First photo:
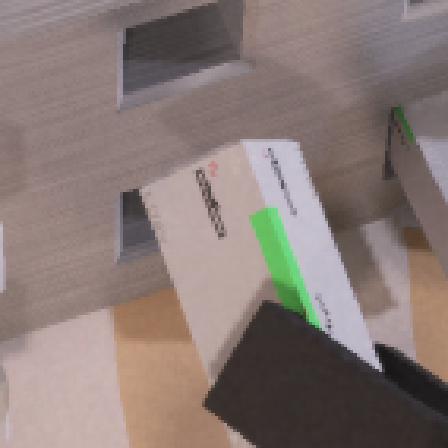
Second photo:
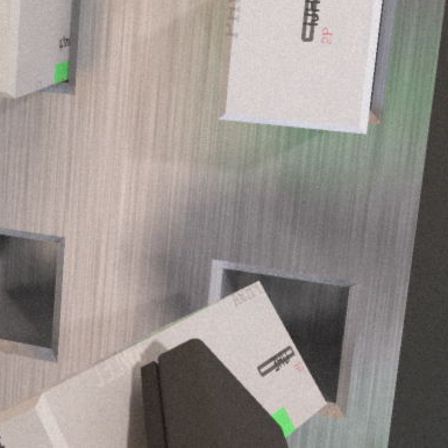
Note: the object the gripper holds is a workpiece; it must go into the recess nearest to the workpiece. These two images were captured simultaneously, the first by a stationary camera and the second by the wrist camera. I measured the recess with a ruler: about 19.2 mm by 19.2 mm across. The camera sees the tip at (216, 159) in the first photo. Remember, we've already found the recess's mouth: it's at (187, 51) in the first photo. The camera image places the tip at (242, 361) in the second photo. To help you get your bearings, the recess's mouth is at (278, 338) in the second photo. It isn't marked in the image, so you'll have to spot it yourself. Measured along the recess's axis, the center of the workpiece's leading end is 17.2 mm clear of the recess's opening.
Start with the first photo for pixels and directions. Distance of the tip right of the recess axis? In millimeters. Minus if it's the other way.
-3
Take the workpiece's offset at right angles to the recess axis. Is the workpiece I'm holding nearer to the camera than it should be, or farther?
It's farther than it should be.
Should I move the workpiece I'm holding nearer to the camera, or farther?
I should move it nearer.
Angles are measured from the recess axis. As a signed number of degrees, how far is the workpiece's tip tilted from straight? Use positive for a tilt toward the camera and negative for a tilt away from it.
+18°
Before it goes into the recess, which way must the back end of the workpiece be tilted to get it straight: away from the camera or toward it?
The back end must be tilted 18° toward the camera.
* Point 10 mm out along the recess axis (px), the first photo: (211, 104)
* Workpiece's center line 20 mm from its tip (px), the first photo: (262, 285)
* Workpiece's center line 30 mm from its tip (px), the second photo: (131, 432)
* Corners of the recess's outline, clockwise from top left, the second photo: (221, 271), (349, 290), (335, 407), (210, 383)
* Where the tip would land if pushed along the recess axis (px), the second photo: (255, 323)
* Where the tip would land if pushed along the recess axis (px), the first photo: (175, 68)
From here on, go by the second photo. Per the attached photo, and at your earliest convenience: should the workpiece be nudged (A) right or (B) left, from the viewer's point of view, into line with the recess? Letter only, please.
A
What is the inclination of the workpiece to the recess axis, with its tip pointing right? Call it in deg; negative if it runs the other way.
18
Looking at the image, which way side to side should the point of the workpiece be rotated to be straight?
Left
